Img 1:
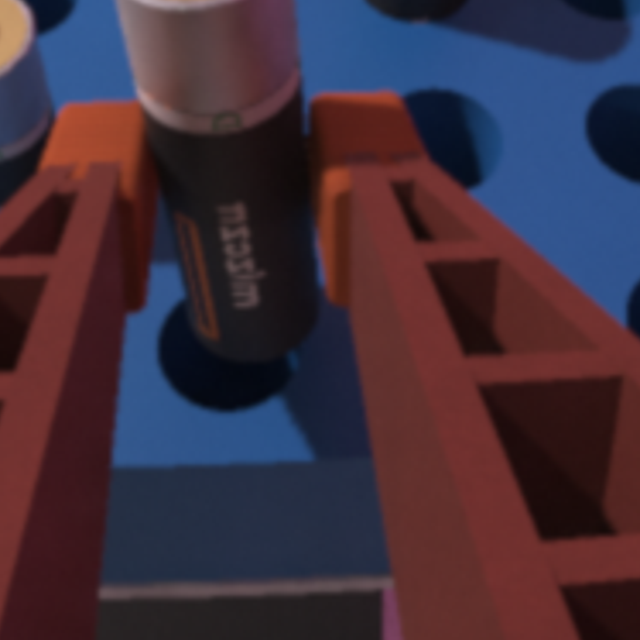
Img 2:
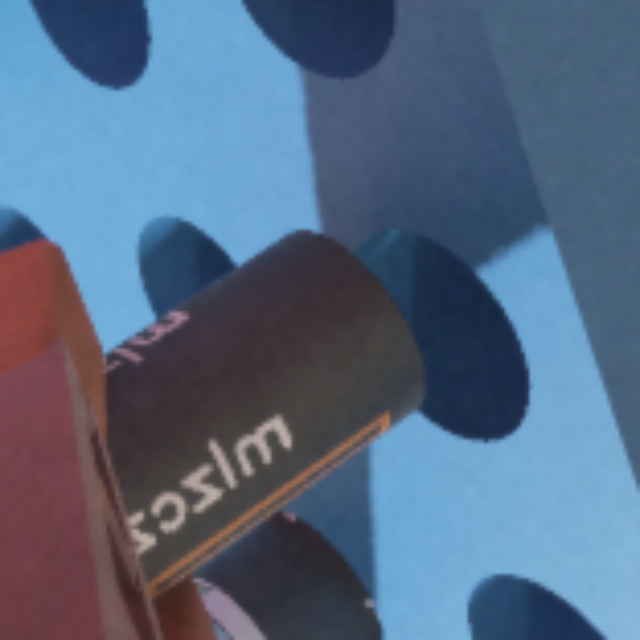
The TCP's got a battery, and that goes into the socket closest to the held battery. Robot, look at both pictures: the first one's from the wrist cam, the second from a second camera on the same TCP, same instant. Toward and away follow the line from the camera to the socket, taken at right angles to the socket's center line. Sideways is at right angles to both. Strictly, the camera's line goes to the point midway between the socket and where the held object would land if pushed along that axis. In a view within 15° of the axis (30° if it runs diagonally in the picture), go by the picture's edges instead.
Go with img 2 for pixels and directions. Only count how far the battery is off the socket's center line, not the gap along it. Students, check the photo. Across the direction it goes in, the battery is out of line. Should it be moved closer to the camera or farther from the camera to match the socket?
Closer

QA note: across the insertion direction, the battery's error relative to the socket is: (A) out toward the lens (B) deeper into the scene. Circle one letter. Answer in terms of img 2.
B

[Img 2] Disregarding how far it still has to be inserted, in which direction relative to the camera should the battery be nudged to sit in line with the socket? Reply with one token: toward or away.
toward

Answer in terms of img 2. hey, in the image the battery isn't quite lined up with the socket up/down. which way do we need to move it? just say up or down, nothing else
down

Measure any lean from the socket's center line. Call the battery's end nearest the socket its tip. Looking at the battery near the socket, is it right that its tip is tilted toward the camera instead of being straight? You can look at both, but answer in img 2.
Yes

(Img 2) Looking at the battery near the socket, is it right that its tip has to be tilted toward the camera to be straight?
No

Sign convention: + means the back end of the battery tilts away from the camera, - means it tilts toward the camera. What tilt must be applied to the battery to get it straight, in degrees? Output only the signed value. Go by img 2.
-8
